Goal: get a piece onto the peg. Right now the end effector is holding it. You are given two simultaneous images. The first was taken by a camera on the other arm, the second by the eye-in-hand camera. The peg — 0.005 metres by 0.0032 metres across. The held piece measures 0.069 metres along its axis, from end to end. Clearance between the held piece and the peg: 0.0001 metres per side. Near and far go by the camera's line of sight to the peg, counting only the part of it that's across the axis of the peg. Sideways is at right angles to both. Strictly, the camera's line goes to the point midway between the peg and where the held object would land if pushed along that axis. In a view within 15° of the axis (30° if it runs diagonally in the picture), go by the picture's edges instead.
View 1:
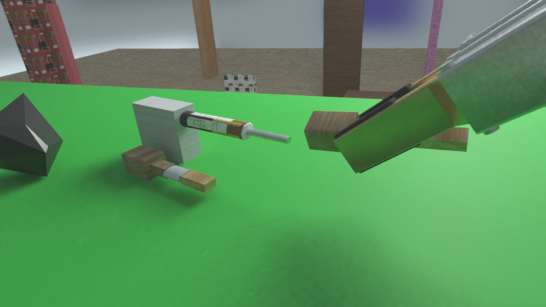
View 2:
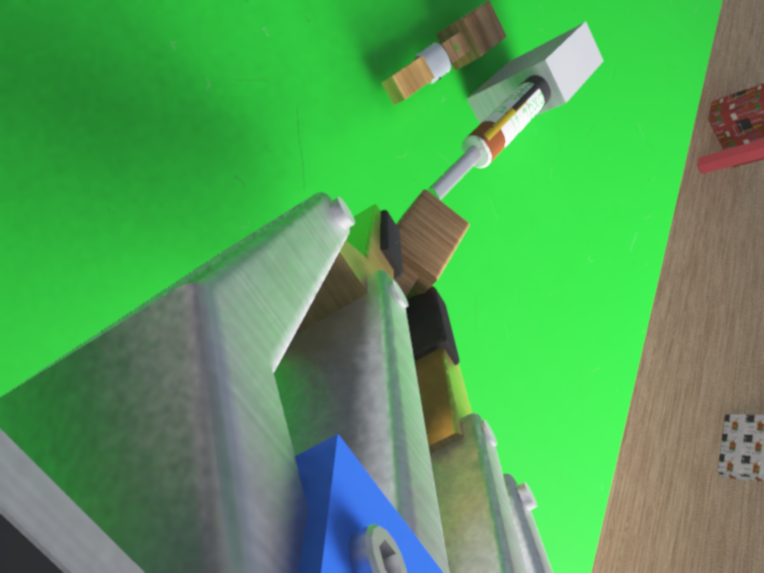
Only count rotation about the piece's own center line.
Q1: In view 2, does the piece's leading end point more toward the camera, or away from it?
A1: Away
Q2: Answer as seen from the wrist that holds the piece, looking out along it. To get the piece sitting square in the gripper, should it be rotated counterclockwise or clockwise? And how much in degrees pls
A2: 23 degrees clockwise
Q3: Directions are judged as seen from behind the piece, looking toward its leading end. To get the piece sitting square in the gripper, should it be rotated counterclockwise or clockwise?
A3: Clockwise
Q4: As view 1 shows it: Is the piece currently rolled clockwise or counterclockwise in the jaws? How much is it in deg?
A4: 23 degrees counterclockwise
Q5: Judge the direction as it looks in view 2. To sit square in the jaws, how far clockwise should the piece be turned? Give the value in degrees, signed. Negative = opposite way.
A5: 23
